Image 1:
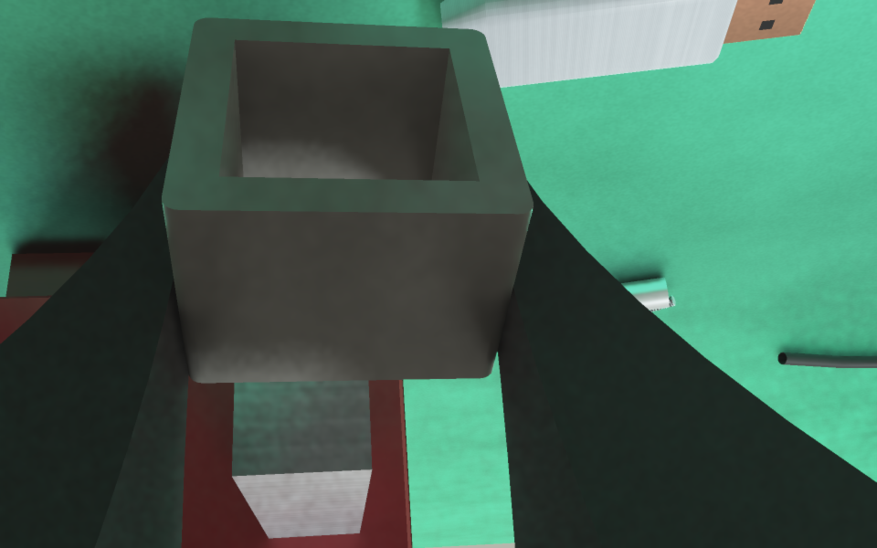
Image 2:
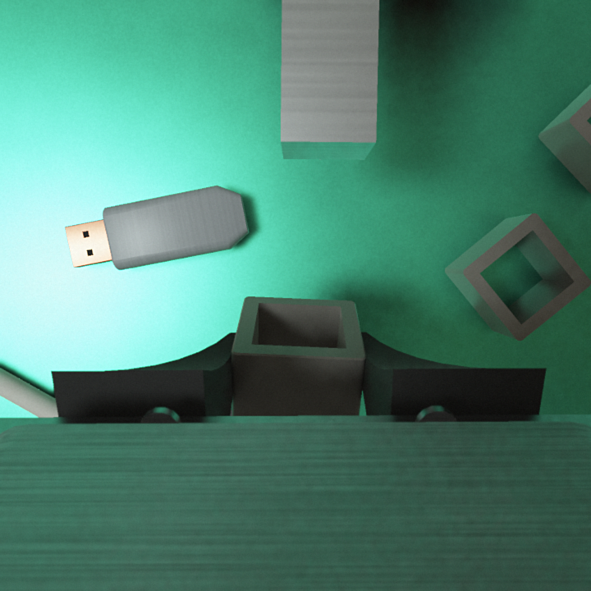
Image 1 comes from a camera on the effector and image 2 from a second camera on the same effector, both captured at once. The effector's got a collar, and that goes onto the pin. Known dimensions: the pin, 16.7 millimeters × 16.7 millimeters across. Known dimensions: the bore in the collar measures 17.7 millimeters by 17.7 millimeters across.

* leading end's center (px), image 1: (340, 274)
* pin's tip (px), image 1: (302, 405)
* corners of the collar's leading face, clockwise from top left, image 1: (211, 186), (457, 189), (494, 380), (187, 385)
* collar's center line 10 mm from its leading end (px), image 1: (344, 188)
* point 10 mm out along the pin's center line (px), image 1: (299, 381)
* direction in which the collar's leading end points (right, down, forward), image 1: [-0.10, 0.71, 0.70]
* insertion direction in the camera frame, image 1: [-0.10, 0.41, 0.91]
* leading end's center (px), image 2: (299, 324)
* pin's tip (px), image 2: (325, 151)
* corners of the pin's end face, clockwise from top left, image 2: (280, 141), (376, 142), (364, 159), (283, 159)
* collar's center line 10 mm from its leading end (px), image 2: (297, 366)
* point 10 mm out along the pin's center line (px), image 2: (325, 204)
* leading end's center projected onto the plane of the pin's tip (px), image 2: (301, 154)
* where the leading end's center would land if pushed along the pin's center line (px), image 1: (339, 382)
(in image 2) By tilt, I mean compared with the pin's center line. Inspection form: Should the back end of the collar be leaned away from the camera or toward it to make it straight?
The back end should be leaned 20.9° toward the camera.
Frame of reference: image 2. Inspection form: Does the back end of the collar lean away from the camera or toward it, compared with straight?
The back end leans 20.9° away from the camera.
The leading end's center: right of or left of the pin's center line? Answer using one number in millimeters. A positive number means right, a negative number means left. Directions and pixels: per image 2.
-4.7
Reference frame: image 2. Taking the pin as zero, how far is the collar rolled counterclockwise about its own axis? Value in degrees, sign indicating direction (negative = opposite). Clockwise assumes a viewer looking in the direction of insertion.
-0.2
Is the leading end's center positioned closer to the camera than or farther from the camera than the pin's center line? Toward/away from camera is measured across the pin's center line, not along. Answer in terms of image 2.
farther
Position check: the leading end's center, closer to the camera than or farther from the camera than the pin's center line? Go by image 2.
farther
